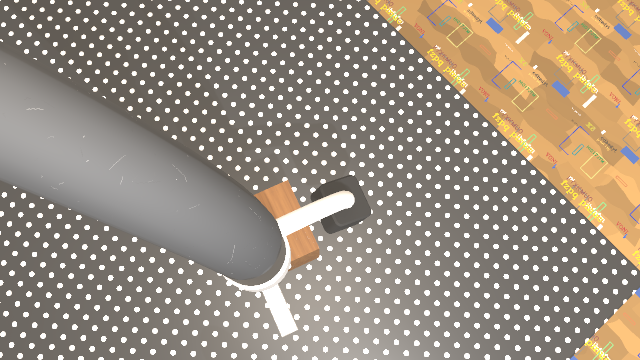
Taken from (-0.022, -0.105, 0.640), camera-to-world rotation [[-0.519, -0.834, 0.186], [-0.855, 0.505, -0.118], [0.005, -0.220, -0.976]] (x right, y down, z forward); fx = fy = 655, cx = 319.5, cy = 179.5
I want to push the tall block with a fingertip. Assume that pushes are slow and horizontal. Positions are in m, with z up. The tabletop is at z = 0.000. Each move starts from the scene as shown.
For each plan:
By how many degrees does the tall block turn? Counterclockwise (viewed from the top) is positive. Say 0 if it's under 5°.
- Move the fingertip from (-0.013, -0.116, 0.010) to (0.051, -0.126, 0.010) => 0
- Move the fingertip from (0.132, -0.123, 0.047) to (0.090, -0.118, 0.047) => 9
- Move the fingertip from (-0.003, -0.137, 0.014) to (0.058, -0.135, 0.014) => 7
